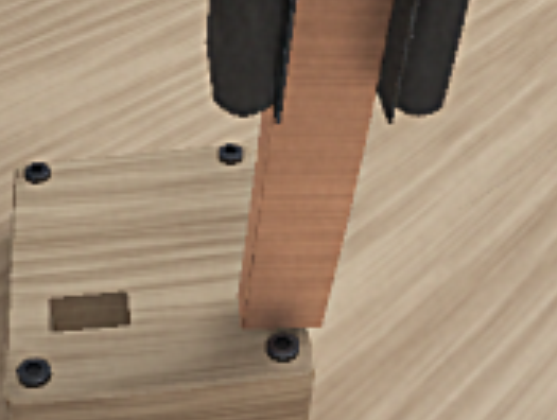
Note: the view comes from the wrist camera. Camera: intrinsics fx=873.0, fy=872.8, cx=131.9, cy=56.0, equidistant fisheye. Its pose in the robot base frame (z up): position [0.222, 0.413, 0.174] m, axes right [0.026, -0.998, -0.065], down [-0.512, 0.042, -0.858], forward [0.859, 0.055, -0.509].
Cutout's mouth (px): (88, 311)
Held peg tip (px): (279, 310)
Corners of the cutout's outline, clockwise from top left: (48, 297), (127, 290), (131, 325), (48, 332)
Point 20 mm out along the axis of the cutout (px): (77, 232)
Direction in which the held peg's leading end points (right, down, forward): [-0.01, 0.83, 0.56]
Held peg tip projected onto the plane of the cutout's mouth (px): (279, 318)
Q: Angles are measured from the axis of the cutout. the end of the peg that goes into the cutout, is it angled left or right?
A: left
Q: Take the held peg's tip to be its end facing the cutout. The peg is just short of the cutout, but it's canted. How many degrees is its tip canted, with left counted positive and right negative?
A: +4.2°
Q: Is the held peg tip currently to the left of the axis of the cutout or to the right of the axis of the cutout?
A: Right
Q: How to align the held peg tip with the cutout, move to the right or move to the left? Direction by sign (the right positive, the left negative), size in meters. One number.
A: -0.0345
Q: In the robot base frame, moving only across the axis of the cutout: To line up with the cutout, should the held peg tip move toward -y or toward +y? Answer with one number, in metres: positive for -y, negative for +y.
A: -0.0345
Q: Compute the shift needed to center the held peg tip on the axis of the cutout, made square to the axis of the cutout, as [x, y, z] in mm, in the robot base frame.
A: [3.4, 34.5, 0.0]
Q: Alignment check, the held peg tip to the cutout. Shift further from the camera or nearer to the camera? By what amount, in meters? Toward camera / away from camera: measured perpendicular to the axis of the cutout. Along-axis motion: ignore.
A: Further, 0.0039 m
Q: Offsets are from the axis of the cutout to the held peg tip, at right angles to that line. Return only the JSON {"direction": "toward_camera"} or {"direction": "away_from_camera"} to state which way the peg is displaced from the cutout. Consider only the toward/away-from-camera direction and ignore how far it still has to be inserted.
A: {"direction": "toward_camera"}
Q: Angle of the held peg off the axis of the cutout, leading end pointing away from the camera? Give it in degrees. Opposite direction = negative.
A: 3.5
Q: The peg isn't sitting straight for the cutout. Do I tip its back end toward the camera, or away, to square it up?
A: Away
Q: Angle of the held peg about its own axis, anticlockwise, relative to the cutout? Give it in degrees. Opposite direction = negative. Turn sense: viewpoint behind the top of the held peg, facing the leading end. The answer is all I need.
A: -4.5
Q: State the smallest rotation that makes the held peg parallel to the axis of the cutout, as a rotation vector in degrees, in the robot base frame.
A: [-4, 3, 0]
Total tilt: 5.4°
